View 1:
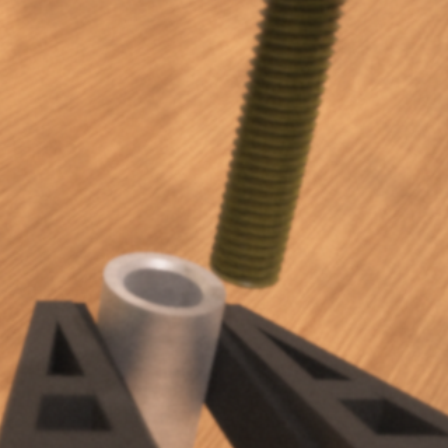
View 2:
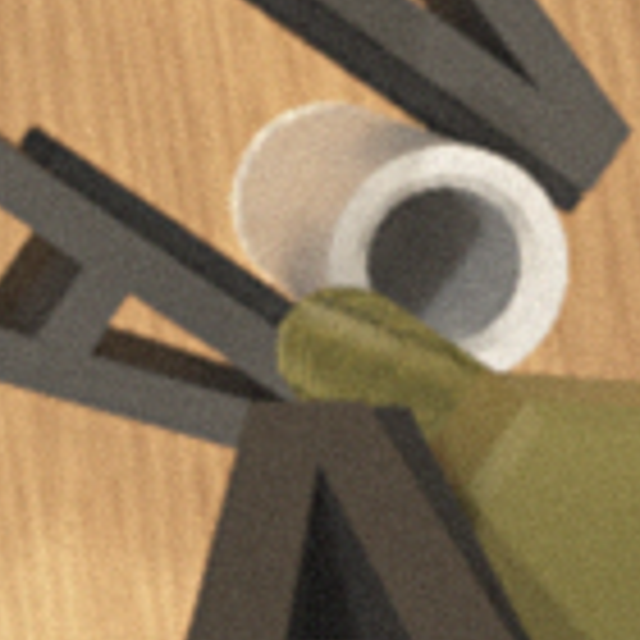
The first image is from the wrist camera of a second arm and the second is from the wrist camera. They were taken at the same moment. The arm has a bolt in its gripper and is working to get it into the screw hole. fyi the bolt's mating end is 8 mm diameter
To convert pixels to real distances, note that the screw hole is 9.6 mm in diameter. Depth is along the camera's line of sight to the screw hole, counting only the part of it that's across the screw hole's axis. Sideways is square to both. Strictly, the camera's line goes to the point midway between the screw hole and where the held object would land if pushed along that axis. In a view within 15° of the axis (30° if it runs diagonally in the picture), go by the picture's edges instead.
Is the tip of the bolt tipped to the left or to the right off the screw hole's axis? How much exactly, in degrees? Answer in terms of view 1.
0.0°

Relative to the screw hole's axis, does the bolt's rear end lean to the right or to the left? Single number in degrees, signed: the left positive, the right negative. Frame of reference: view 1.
0.0

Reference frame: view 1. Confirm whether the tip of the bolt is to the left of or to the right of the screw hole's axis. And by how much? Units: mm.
8.5 mm right

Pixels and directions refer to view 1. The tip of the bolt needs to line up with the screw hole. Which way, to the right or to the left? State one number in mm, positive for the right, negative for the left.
-8.5
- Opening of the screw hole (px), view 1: (163, 281)
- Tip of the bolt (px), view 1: (242, 272)
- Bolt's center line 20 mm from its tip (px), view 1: (278, 112)
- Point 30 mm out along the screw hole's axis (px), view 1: (206, 45)
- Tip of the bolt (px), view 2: (341, 348)
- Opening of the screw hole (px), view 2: (448, 266)
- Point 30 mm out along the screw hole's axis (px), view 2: (615, 359)
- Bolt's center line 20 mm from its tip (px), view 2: (431, 420)
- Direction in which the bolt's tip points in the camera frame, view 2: [-0.03, -0.04, 1.00]
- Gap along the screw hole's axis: 3.7 mm
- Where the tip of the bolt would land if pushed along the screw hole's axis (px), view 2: (328, 337)
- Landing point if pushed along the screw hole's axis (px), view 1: (236, 298)
